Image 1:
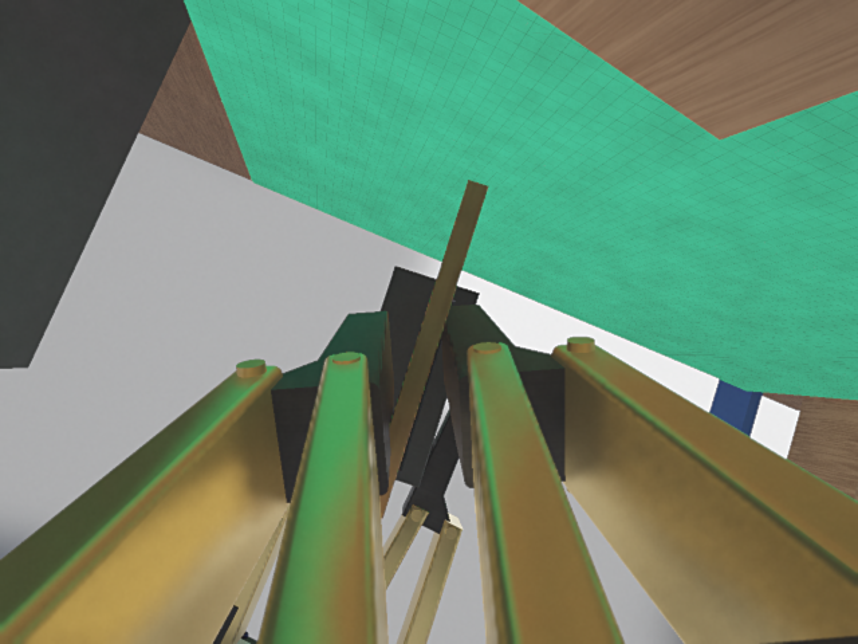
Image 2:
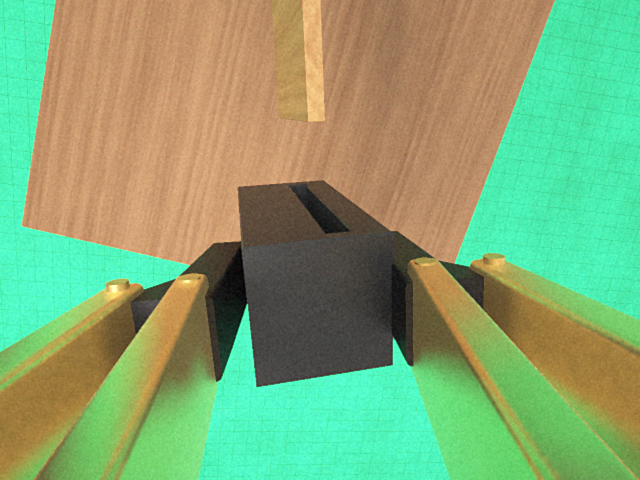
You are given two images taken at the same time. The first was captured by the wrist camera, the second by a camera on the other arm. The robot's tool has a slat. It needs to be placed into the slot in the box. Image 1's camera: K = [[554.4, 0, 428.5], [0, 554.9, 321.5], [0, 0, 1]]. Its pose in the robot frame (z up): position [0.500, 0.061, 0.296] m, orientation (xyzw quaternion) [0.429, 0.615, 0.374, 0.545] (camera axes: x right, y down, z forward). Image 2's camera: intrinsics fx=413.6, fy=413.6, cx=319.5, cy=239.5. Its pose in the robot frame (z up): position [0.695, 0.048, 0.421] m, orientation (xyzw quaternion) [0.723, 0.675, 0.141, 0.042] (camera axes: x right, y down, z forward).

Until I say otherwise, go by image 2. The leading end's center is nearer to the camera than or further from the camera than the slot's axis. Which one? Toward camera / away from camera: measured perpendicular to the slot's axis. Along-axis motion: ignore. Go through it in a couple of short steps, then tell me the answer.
Leading end at [297, 119], slot at [313, 202]
Gap along the axis ≈ 25.3 mm
Pushed straight in, it lands at [301, 196]
Its miss has a component of 6.2 px further from the camera
Scale that way ≈ 0.64 px/mm
Offset = 6.2 / 0.64 = 9.7 mm
=> Further
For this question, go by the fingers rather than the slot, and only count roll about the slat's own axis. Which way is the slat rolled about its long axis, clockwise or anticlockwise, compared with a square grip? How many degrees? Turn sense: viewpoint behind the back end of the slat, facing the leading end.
Clockwise, 22°
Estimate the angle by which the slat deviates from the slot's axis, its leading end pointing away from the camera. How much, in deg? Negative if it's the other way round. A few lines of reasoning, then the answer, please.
If it were straight, the slat would be seen about 89° from end-on
It's seen about 89° from end-on
Its back end leans 89 - 89 = 0°
=> 0
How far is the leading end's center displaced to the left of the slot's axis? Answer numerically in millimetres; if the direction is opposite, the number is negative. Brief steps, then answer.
Leading end at [297, 119], slot at [313, 202]
Gap along the axis ≈ 25.3 mm
Pushed straight in, it lands at [301, 196]
Its miss has a component of 12.0 px to the left
Scale that way ≈ 3.04 px/mm
Offset = 12.0 / 3.04 = 3.9 mm
=> 3.9
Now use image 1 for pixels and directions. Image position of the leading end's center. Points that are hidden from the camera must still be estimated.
[422, 353]
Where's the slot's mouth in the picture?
[419, 382]
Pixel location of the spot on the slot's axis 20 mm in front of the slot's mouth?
[420, 383]
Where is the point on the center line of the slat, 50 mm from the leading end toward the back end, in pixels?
[424, 350]
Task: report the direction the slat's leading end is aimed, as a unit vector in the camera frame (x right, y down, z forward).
[-0.02, 0.08, 1.00]
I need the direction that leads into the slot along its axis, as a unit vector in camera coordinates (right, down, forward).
[-0.02, 0.08, 1.00]
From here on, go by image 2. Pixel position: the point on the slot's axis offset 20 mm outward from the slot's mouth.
[310, 138]
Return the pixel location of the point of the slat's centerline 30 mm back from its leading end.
[291, 15]
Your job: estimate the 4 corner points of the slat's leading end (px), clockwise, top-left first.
[279, 118], [290, 117], [324, 121], [308, 122]
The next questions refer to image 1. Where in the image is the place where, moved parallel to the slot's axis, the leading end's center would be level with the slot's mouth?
[422, 355]
